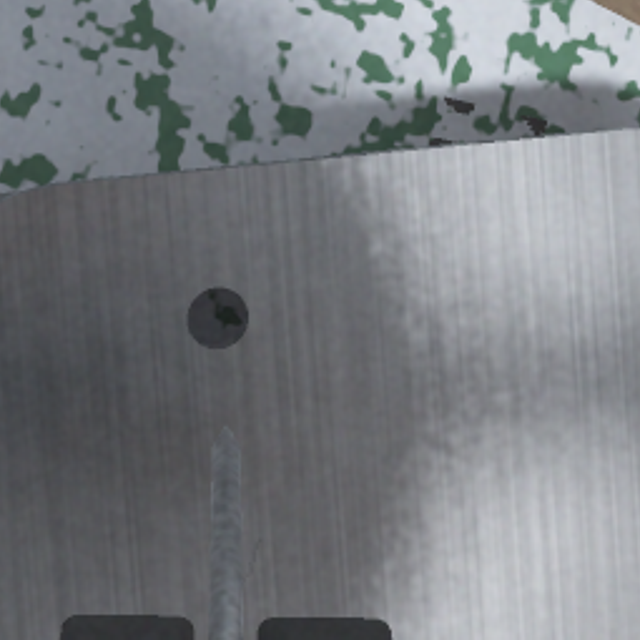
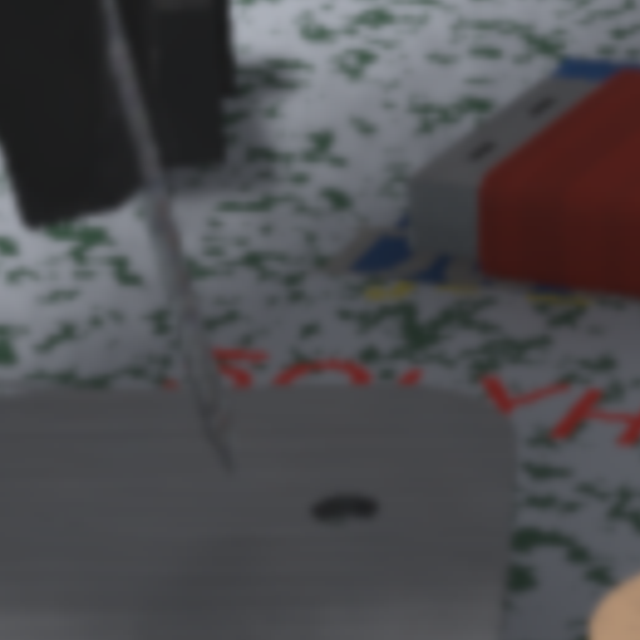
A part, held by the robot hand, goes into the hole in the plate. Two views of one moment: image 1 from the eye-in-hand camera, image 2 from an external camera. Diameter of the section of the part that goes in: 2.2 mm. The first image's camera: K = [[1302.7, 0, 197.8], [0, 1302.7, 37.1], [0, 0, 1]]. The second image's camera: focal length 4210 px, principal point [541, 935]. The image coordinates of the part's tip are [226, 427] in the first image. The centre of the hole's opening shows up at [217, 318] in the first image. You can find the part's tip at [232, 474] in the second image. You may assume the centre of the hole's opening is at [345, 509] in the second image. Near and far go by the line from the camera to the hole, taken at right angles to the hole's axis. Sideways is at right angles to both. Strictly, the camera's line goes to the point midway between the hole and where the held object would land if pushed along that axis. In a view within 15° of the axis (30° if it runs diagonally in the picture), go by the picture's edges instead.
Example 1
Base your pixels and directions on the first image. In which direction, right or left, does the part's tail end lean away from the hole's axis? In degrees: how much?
Left, 15°
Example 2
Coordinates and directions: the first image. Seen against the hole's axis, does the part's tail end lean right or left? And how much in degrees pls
Left, 15°
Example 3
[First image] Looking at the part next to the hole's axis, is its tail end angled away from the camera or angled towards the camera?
Away
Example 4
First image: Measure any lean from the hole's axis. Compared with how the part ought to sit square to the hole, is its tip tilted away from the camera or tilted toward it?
Toward it
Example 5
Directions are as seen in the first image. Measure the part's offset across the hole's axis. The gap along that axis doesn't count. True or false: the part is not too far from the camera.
False
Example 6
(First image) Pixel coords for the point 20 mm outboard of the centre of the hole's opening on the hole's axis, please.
[268, 393]
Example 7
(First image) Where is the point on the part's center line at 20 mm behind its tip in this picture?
[225, 601]
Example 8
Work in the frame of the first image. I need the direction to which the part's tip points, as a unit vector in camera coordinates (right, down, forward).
[0.02, -0.26, 0.96]
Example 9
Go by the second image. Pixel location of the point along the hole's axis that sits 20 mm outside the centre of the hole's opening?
[327, 245]
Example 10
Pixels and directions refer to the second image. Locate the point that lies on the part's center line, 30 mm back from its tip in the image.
[114, 63]
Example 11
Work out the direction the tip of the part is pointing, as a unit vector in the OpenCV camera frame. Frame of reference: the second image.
[0.25, 0.92, 0.31]
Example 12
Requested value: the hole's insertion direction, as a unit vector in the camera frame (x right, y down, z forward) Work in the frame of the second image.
[0.04, 0.86, 0.51]
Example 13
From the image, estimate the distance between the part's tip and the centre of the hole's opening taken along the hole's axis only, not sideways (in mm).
3 mm
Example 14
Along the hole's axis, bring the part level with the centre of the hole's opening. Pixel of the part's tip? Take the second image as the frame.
[235, 509]
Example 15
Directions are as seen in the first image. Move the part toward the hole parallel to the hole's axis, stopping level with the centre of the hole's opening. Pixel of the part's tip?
[220, 416]
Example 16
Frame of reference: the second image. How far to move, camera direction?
1 mm toward the camera.
